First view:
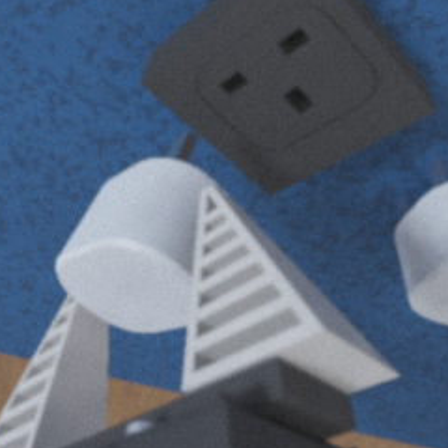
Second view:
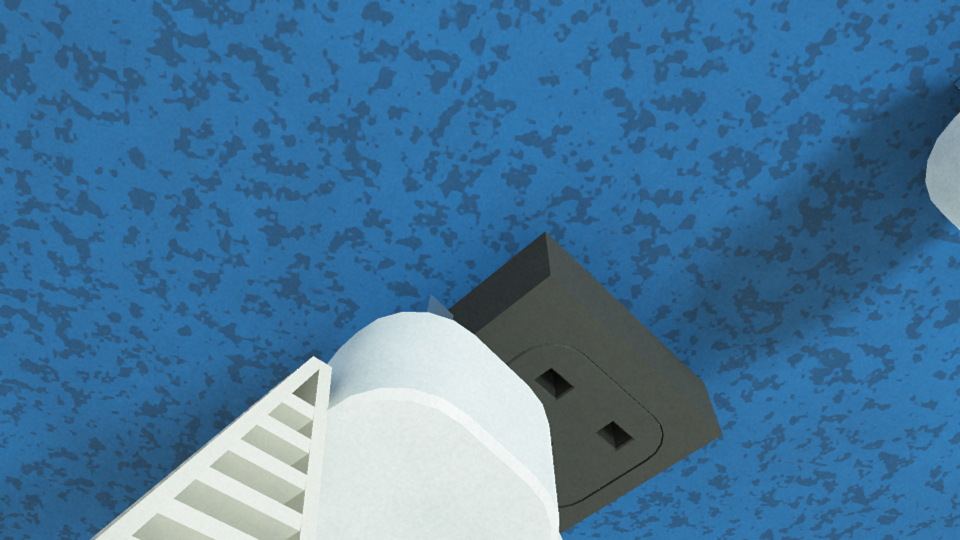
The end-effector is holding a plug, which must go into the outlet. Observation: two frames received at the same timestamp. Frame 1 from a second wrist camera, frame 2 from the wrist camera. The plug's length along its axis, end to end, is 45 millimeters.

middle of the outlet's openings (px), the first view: (284, 85)
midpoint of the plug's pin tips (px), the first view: (184, 171)
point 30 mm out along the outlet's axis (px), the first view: (285, 154)
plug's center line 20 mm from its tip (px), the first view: (162, 219)
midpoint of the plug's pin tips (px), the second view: (440, 375)
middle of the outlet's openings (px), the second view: (553, 431)
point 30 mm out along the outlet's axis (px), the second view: (564, 534)
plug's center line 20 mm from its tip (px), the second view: (432, 428)
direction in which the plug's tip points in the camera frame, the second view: [0.02, -0.35, 0.93]
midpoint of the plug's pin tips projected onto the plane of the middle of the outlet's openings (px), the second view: (443, 335)
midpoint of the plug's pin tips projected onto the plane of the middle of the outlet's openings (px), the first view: (190, 142)
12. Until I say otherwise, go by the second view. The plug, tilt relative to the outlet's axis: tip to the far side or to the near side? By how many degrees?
far side, 11 degrees
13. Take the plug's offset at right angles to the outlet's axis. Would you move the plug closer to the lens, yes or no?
No
